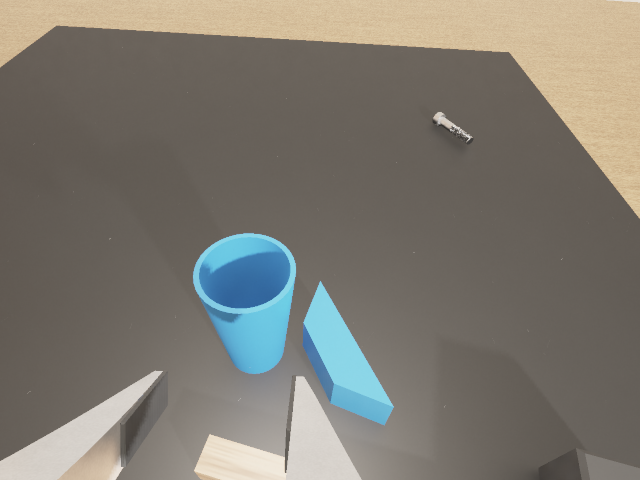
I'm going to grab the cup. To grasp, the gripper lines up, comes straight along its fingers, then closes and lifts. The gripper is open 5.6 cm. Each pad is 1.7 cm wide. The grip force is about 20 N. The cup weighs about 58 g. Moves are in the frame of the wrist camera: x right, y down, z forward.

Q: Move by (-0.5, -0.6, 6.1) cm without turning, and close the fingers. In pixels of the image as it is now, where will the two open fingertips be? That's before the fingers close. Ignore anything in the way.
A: (199, 339) and (290, 342)

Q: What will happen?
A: The fingers miss it, and close on air.

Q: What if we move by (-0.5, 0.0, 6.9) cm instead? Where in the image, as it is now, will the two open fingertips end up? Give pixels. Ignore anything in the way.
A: (203, 345) and (291, 349)

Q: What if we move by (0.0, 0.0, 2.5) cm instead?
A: (187, 369) and (295, 373)

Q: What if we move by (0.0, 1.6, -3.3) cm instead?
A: (132, 464) and (284, 470)

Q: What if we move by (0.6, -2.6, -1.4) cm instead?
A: (168, 338) and (302, 343)

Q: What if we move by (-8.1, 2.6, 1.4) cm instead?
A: (16, 428) and (130, 432)

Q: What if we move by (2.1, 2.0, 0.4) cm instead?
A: (216, 427) and (336, 432)

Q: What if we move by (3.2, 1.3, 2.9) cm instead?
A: (249, 390) and (354, 394)

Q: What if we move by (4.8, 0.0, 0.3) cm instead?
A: (275, 384) and (395, 389)
